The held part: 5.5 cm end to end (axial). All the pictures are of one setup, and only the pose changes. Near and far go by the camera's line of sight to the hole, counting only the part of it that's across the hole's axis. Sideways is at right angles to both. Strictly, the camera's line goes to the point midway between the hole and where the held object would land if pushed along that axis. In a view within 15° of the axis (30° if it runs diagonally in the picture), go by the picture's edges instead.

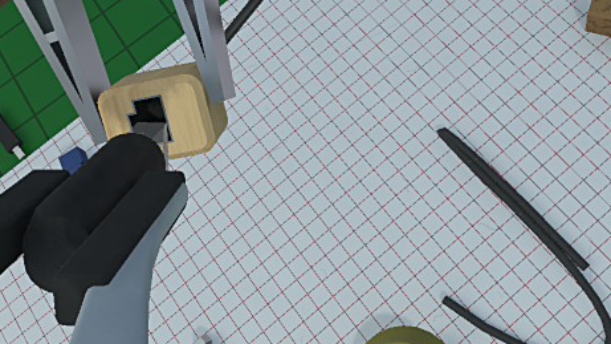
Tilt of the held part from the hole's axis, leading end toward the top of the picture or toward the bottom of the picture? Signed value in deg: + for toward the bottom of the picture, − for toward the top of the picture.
0

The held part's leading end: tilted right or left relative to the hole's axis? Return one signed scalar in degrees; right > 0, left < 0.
-1

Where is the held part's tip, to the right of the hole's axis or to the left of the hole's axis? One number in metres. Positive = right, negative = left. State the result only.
+0.0063

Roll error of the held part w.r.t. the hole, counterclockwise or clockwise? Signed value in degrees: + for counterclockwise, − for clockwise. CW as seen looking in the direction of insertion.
-13
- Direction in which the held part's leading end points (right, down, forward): [0.00, -0.24, 0.97]
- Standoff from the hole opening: 0.0211 m

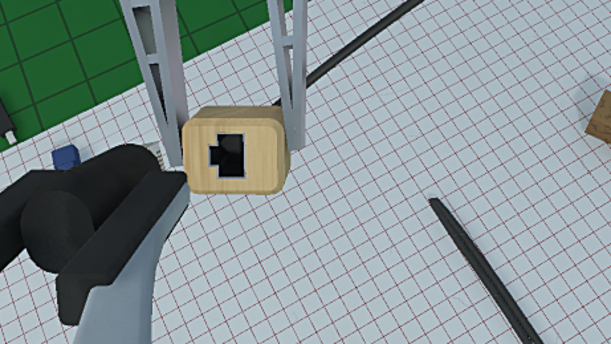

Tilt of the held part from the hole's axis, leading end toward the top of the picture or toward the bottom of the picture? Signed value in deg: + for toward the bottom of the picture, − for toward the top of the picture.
+6

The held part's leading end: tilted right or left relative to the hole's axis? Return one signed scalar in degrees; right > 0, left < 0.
-2

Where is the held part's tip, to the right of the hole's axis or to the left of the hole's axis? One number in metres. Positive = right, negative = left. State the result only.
-0.0128

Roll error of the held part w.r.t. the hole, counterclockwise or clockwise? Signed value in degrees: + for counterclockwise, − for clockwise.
+13
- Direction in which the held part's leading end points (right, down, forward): [-0.03, -0.08, 1.00]
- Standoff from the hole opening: 0.0302 m

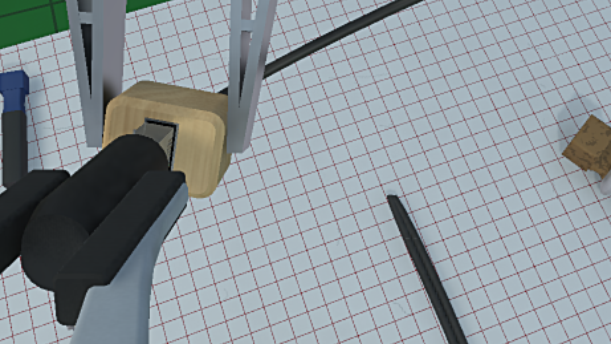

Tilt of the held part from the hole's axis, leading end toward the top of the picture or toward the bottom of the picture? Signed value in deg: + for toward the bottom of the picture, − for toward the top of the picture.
0

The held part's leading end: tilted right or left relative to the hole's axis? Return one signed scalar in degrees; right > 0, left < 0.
0

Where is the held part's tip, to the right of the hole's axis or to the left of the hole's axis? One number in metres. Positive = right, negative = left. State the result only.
-0.0001

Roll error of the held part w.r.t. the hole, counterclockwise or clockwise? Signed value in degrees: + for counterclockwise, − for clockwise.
0
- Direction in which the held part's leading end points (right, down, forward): [0.01, -0.22, 0.97]
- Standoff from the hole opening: 0.0015 m

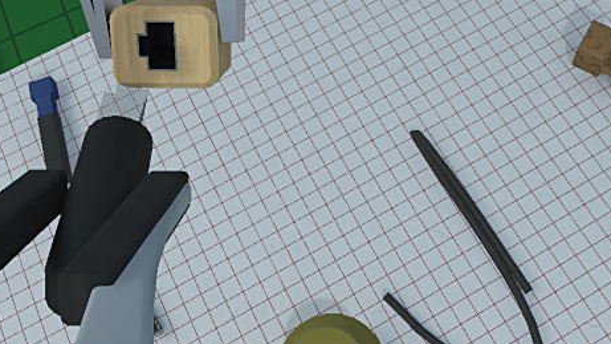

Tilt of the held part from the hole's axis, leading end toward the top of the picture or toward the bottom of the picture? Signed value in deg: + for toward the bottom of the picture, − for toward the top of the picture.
-19

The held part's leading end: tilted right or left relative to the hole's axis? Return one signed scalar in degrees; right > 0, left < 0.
-9

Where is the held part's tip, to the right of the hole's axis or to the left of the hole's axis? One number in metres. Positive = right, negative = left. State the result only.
-0.0006

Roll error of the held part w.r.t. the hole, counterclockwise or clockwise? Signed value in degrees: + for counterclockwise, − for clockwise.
-22
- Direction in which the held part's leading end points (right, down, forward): [-0.14, -0.53, 0.84]
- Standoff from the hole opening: 0.0271 m

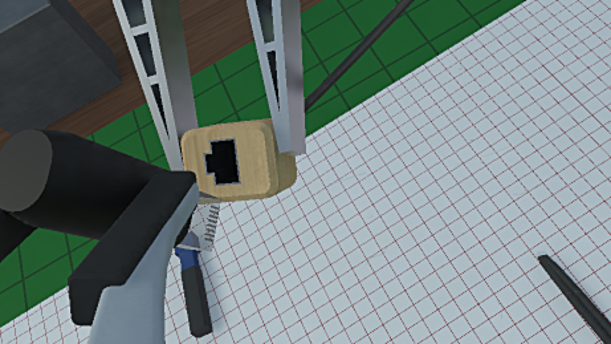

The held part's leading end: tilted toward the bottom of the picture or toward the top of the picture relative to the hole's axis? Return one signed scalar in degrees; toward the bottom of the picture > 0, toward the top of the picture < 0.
+22

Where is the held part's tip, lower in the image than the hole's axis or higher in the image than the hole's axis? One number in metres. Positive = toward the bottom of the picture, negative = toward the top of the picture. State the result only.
+0.0122

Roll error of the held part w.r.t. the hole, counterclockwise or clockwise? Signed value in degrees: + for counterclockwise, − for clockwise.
-9
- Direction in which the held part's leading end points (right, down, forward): [0.33, 0.31, 0.89]
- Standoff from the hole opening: 0.0401 m
